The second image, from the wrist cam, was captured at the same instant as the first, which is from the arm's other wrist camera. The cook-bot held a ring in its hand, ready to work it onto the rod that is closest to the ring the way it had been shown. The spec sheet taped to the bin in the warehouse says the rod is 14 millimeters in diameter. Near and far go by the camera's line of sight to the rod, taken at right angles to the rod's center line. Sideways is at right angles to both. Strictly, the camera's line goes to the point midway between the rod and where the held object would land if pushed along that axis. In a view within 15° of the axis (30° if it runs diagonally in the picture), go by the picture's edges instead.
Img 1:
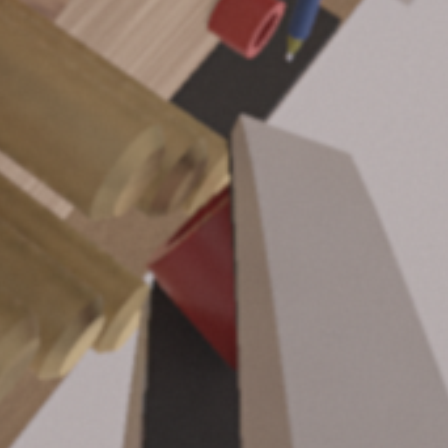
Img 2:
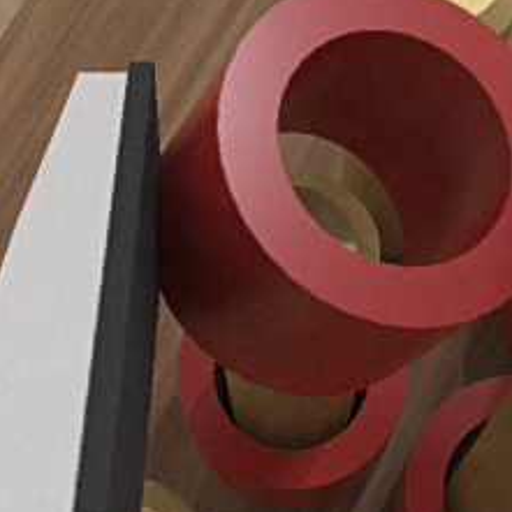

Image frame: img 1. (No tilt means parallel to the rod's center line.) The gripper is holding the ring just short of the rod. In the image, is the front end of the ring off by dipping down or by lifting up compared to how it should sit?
up
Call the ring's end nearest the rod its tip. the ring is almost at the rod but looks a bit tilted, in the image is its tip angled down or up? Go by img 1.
its tip is angled up.
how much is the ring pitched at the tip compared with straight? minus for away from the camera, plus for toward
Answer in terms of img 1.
+14.3°
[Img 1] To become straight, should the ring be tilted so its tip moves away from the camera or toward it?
It should be tilted so its tip moves away from the camera.
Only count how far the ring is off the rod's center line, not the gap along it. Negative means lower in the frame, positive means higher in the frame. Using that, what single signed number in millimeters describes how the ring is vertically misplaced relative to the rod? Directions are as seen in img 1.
-1 mm
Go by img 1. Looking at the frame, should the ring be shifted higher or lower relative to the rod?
Higher
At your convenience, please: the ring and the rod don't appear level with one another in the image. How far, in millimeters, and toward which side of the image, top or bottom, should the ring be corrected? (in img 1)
Toward the top, 1 mm
